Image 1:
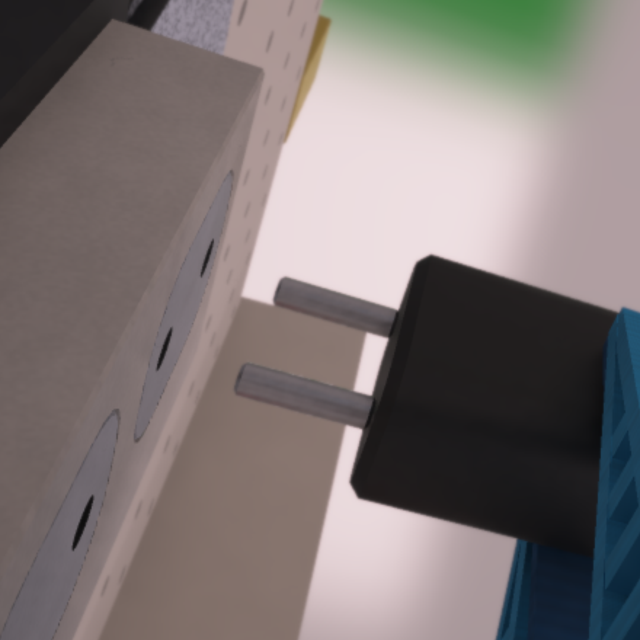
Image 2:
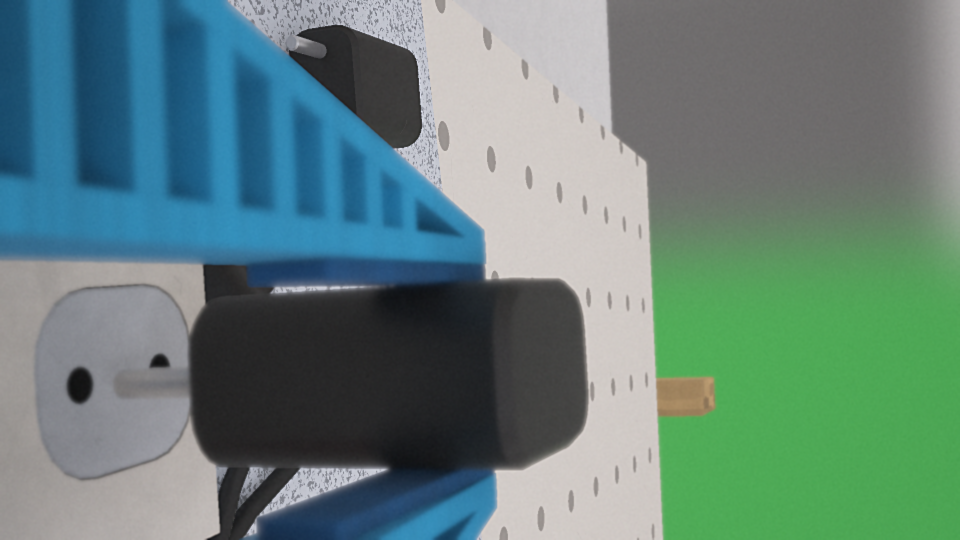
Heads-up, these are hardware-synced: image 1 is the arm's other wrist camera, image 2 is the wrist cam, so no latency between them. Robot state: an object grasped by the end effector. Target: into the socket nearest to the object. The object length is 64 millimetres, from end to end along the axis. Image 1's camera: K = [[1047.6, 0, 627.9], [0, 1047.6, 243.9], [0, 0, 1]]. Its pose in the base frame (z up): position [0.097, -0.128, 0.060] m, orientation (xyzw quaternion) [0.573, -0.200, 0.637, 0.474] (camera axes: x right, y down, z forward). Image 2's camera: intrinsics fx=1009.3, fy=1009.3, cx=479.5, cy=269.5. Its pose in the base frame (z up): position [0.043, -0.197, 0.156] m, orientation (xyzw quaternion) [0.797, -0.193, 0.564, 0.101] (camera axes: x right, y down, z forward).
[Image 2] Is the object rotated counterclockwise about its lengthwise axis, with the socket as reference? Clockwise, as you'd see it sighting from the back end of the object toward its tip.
No
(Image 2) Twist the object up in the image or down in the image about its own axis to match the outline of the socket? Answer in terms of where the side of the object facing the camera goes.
Down
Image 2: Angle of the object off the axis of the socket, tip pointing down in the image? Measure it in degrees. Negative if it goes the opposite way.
0
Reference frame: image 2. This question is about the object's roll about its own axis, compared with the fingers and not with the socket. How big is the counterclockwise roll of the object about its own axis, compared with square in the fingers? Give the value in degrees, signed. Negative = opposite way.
0
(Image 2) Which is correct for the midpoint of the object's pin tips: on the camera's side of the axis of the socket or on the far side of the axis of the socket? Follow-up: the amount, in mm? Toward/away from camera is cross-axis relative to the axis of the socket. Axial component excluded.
2 mm to the camera's side
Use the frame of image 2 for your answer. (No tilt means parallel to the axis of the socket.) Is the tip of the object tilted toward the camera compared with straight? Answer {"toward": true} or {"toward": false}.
{"toward": false}
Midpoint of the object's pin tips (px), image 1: (258, 331)
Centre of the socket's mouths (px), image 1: (187, 301)
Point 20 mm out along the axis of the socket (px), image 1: (338, 341)
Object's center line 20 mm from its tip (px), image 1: (406, 372)
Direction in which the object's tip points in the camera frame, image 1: [-0.93, -0.30, -0.23]
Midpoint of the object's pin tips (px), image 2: (164, 378)
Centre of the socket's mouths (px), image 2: (122, 377)
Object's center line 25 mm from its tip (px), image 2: (301, 374)
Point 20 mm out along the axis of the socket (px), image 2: (227, 374)
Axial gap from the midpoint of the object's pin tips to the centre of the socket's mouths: 10 mm
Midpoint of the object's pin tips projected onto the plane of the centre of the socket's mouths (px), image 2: (113, 379)
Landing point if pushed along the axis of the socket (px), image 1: (182, 311)
